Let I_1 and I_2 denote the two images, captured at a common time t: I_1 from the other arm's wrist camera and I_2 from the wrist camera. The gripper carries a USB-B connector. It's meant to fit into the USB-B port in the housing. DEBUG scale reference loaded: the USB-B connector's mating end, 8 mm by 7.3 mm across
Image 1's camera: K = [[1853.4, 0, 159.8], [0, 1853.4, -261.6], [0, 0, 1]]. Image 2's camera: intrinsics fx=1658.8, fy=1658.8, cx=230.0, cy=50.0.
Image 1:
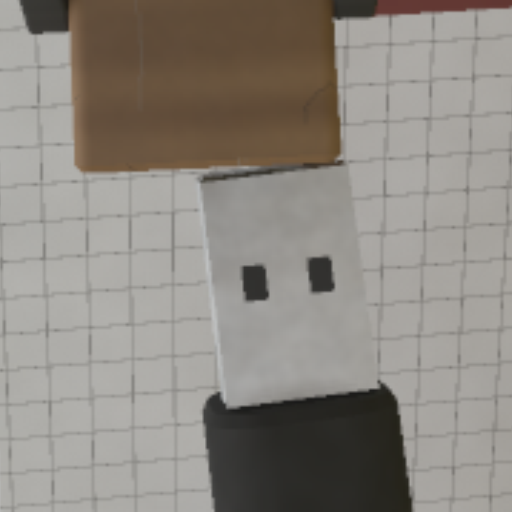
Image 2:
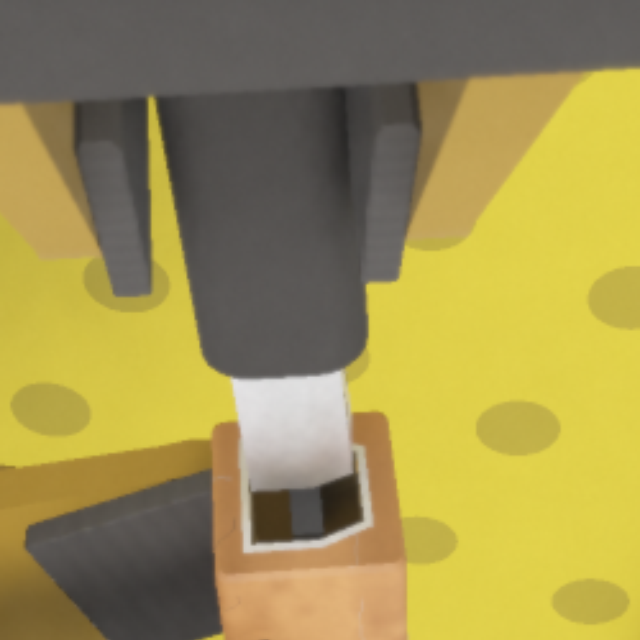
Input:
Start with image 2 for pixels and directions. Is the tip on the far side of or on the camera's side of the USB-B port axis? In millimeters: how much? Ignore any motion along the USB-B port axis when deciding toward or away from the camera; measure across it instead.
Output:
3.2 mm to the far side
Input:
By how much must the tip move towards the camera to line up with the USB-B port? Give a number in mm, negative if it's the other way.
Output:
3.2
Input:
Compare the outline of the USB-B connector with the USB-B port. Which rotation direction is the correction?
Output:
Counterclockwise
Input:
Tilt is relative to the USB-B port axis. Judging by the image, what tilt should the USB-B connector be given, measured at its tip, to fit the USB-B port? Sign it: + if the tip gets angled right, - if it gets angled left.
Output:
-3°
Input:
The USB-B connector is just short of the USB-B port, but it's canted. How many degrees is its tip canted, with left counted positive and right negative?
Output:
-3°
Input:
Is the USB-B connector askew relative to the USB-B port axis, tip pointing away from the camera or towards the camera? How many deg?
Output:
4° towards
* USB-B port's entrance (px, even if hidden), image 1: (208, 159)
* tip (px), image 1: (267, 167)
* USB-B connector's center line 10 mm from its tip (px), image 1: (291, 355)
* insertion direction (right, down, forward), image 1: [-0.05, -0.99, 0.15]
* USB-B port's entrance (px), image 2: (304, 489)
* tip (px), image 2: (302, 448)
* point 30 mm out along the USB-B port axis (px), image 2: (281, 184)
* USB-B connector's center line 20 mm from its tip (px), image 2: (272, 241)
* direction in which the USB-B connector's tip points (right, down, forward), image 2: [0.12, 0.82, 0.55]
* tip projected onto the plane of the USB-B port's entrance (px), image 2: (303, 453)
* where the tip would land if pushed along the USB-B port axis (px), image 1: (266, 156)
